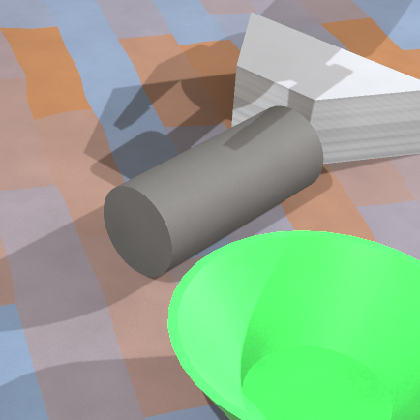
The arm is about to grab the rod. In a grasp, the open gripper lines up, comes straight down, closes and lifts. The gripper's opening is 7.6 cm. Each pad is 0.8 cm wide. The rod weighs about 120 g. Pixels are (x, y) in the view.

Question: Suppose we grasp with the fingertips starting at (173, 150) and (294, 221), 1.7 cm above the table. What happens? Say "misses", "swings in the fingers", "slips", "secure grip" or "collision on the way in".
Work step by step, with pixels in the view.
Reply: Way in: clear.
The fingers overlap it by 2.5 cm from their tips.
Width at the pads: 4.1 cm
Once gripped, the pads press on it head-on.
Weight: about 120 g
Center of mass: (217, 186), 1.1 cm horizontally from the middle of where it's gripped
The pads can hold that.
Answer: secure grip
